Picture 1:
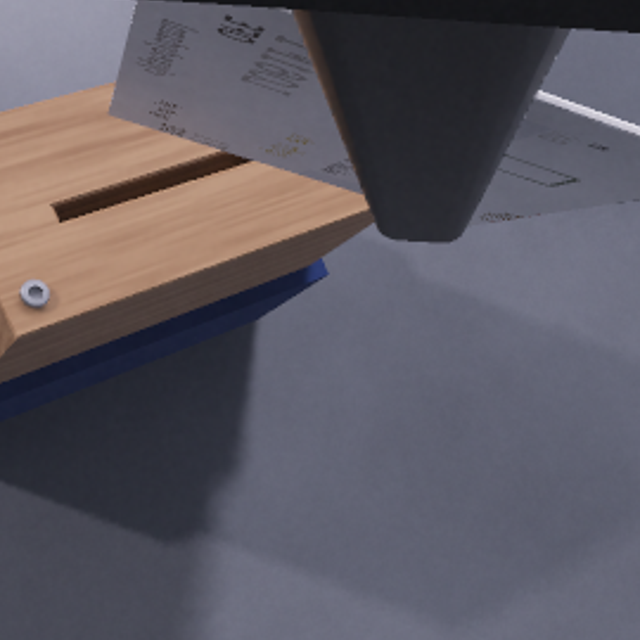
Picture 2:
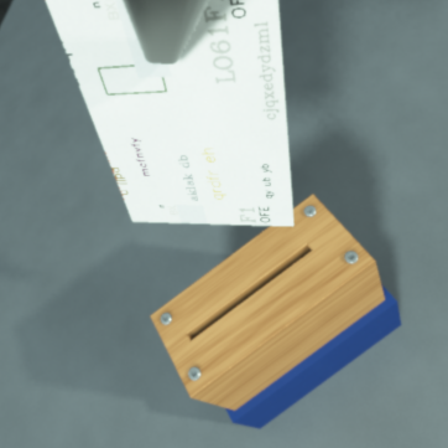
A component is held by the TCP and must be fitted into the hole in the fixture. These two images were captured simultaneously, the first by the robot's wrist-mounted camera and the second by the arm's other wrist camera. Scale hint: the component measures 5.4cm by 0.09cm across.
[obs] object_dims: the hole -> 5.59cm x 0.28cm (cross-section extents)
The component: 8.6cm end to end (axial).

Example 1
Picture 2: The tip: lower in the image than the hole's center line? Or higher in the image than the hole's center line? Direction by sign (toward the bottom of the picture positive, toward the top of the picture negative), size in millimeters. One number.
-13.0
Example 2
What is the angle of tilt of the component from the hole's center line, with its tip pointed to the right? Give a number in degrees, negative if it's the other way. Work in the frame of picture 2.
-11
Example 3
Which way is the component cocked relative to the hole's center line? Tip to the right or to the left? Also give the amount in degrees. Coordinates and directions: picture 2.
11° left
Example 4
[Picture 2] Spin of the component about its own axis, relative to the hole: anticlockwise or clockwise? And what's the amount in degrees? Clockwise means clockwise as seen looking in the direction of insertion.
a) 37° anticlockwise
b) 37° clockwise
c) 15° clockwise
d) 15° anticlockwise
b
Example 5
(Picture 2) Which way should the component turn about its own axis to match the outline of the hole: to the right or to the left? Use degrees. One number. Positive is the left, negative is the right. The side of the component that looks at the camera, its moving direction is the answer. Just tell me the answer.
-37
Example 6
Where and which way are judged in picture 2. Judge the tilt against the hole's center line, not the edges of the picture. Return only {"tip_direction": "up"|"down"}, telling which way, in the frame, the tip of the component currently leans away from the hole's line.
{"tip_direction": "down"}
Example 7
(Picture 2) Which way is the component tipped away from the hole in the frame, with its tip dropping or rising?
dropping
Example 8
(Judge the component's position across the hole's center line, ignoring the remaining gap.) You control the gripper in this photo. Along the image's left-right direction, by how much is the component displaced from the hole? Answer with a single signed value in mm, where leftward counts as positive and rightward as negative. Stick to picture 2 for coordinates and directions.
+1.7 mm
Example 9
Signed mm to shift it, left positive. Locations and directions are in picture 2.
-1.7 mm
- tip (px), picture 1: (295, 170)
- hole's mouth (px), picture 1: (208, 166)
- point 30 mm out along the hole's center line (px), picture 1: (273, 99)
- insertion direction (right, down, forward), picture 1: [-0.50, 0.12, 0.86]
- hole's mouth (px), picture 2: (248, 292)
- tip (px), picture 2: (209, 222)
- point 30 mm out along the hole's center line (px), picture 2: (222, 266)
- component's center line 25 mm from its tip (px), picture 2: (196, 167)
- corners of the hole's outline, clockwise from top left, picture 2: (186, 333), (306, 244), (311, 249), (190, 340)
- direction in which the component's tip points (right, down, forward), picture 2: [0.20, 0.75, 0.63]
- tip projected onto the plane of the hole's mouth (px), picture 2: (241, 259)
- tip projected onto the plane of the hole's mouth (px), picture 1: (213, 240)
